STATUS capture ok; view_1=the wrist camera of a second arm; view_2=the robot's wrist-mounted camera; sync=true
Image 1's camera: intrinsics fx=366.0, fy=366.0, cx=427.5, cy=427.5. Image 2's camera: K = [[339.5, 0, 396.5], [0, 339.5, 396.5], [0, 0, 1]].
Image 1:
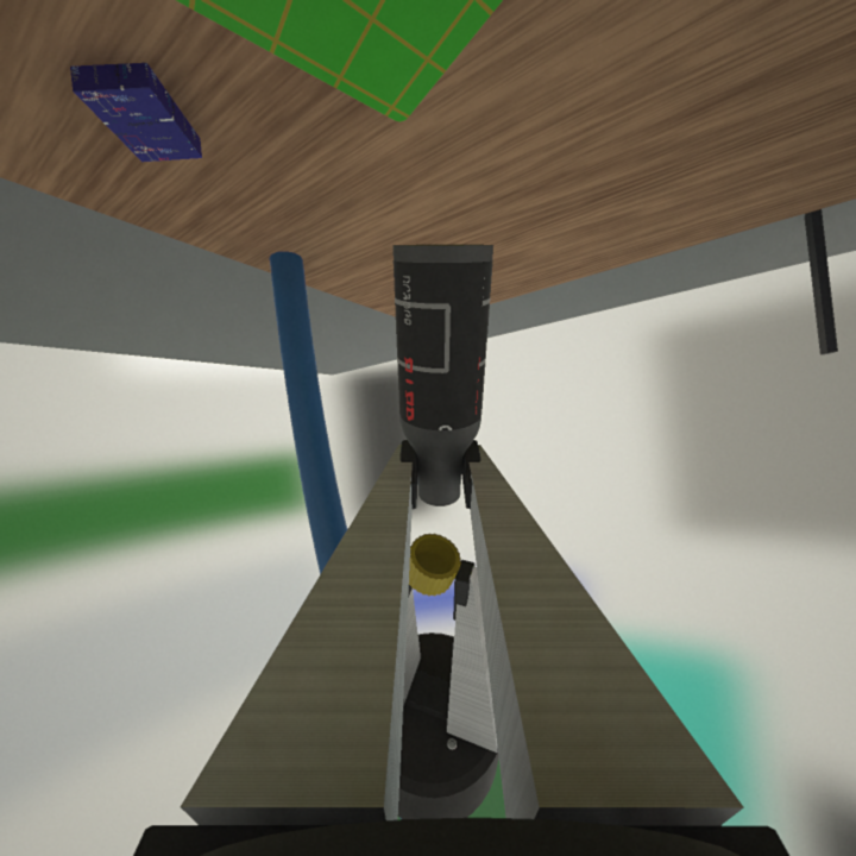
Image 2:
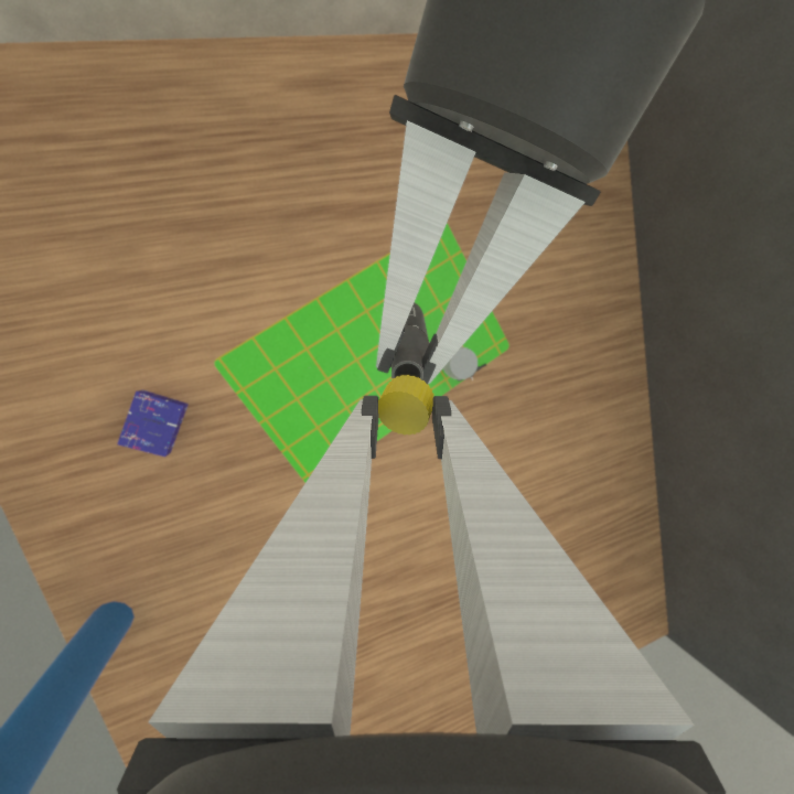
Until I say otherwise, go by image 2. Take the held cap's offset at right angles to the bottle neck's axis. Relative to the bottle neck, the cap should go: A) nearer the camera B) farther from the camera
B
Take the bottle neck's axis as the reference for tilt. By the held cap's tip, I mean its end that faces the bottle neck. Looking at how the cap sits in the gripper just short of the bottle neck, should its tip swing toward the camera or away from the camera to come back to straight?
Its tip should swing 2.4° away from the camera.
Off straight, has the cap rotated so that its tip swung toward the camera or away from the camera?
Toward the camera
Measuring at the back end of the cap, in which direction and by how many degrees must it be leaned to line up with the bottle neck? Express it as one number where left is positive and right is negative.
-15.7°
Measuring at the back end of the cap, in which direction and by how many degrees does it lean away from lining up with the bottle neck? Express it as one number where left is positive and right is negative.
+15.7°
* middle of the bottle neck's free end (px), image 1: (439, 493)
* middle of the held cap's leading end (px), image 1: (435, 555)
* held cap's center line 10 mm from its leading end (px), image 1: (430, 568)
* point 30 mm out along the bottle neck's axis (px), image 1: (438, 548)
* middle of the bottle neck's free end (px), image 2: (407, 375)
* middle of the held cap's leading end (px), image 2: (409, 397)
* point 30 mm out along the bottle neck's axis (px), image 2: (409, 406)
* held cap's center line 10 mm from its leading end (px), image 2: (404, 410)
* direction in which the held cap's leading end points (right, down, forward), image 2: [0.27, -0.56, 0.79]
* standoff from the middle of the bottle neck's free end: 29.5 mm
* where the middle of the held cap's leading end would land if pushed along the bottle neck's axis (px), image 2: (407, 367)
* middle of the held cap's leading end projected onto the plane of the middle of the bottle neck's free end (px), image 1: (436, 500)
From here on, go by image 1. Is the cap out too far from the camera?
No
